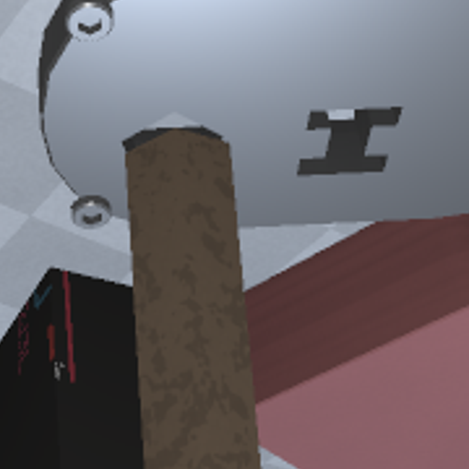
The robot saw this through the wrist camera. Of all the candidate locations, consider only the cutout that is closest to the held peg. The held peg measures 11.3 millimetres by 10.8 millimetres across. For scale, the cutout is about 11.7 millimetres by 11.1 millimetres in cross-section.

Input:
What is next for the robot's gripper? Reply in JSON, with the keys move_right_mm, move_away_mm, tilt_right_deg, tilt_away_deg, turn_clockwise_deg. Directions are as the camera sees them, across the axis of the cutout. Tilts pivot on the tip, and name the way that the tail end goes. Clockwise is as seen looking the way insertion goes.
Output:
{"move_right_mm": -0.6, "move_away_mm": 4.5, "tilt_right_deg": 3, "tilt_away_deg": -13, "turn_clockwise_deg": 7}
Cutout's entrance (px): (171, 151)
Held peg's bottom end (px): (177, 156)
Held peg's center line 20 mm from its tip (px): (191, 326)
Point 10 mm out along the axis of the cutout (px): (180, 217)
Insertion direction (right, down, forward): [-0.07, -0.84, 0.54]
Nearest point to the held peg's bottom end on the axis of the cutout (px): (176, 185)
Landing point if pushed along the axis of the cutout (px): (173, 122)
